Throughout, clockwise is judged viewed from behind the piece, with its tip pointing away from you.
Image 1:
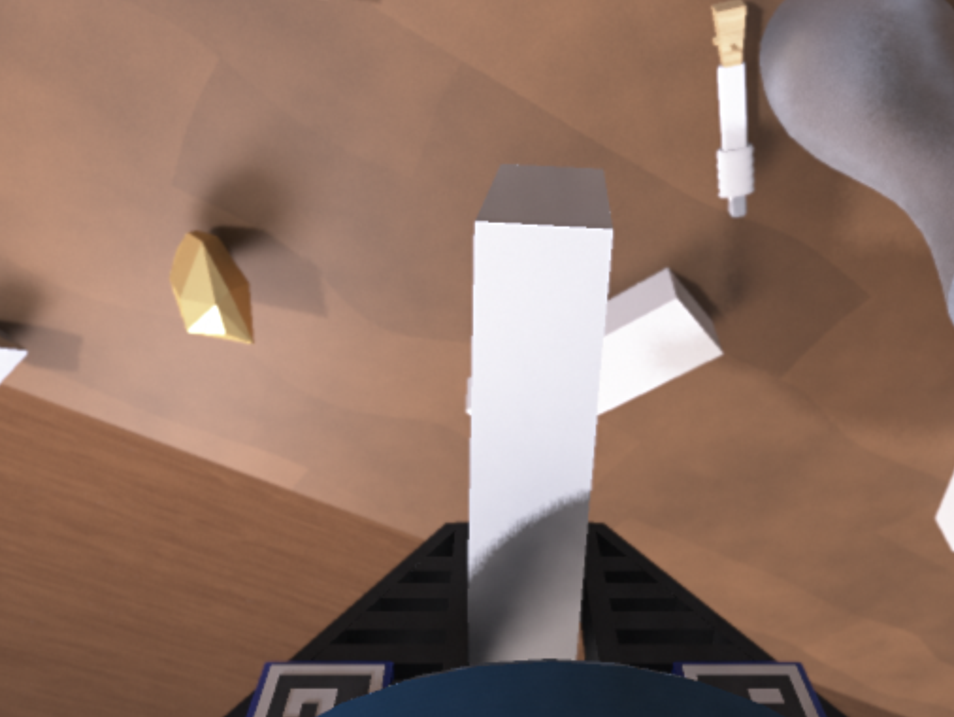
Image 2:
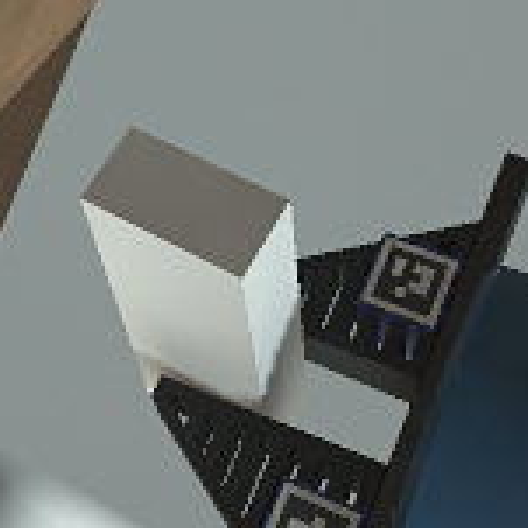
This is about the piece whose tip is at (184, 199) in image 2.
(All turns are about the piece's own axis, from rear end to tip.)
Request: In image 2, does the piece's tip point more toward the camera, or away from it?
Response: toward
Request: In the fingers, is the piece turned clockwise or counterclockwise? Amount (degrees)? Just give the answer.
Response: 6° counterclockwise
